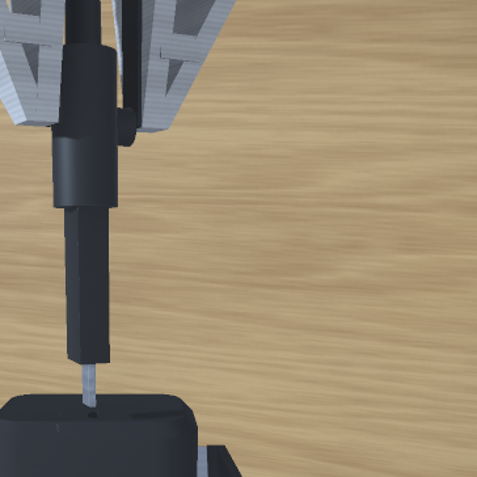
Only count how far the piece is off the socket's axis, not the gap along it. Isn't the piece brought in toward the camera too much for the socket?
Yes
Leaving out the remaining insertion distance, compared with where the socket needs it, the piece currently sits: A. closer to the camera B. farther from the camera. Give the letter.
A
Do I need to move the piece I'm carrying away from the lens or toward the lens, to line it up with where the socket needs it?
I need to move it away from the lens.
